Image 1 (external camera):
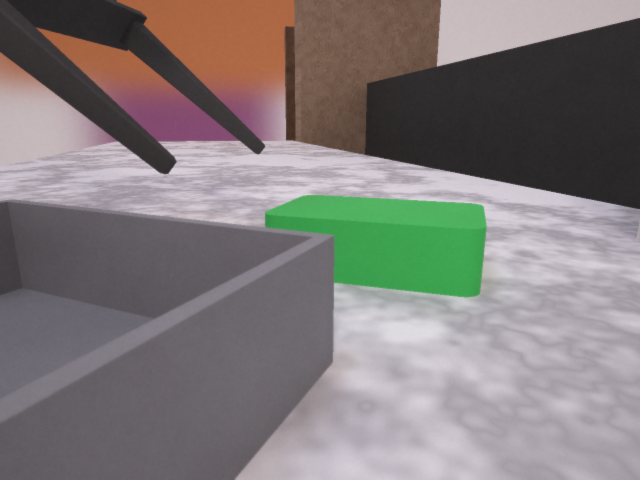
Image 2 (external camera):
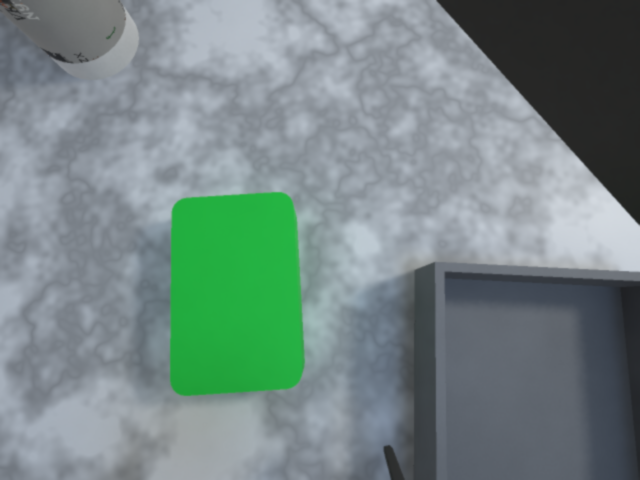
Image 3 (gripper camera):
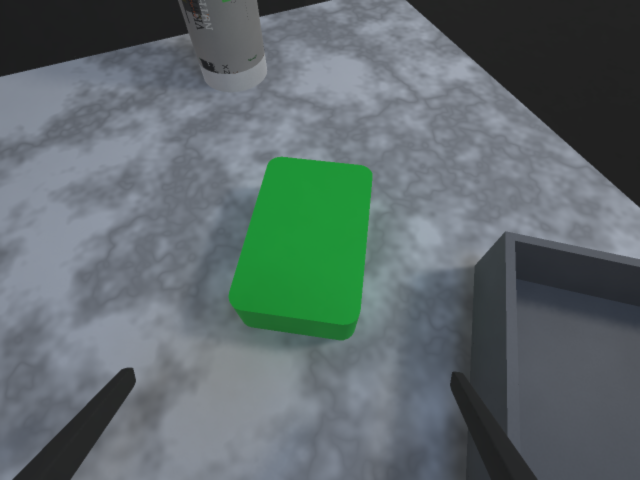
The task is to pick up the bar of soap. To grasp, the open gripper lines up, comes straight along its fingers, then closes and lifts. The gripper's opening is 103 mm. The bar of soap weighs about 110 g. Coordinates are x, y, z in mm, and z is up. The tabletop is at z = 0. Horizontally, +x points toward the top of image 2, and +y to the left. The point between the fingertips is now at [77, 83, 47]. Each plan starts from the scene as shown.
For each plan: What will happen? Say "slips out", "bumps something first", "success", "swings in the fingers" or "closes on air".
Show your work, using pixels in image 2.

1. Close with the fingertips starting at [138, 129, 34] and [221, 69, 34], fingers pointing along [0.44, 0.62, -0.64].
Open fingertips: [149, 308] and [292, 126]
Their height above the table: 34 mm
Way in: clear.
Between the pads: nothing. They close 7 mm to the side of it.
Answer: closes on air

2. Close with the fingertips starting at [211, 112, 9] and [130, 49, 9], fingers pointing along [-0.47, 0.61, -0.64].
Open fingertips: [214, 167] and [334, 325]
Their height above the table: 9 mm
Way in: clear.
The fingers overlap it by 26 mm from their tips.
They meet a corner or a slope.
That's too steep for friction to hold.
Answer: slips out

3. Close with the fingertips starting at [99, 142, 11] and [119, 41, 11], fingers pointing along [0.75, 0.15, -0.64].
Open fingertips: [137, 391] and [351, 347]
Their height above the table: 11 mm
Way in: clear.
The fingers overlap it by 15 mm from their tips.
Width at the pads: 57 mm
Once gripped, the pads press on it about 15° from head-on.
Weight: about 110 g
Center of mass: [240, 290]
The pads can hold that.
Answer: success

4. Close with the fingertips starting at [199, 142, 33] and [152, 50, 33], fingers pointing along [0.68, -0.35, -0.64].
Open fingertips: [134, 172] and [333, 274]
Their height above the table: 33 mm
Way in: clear.
Between the pads: nothing. They close 5 mm to the side of it.
Answer: closes on air

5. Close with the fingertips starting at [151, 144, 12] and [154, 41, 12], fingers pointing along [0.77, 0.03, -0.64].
Open fingertips: [142, 281] and [351, 274]
Their height above the table: 12 mm
Way in: clear.
The fingers overlap it by 27 mm from their tips.
Width at the pads: 57 mm
Once gripped, the pads press on it head-on.
Weight: about 110 g
Center of mass: [240, 290]
The pads can hold that.
Answer: success

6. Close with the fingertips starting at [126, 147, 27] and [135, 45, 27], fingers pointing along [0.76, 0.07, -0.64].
Open fingertips: [113, 335] and [345, 314]
Their height above the table: 27 mm
Way in: clear.
The fingers overlap it by 3 mm from their tips.
Width at the pads: 57 mm
Once gripped, the pads press on it head-on.
Weight: about 110 g
Center of mass: [240, 290]
The pads can hold that.
Answer: success
